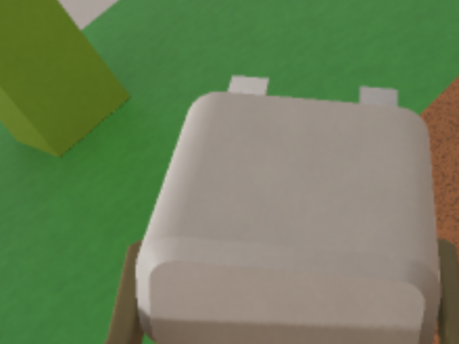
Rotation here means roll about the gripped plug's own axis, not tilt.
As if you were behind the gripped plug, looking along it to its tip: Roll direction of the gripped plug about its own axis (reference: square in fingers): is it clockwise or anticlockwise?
Clockwise
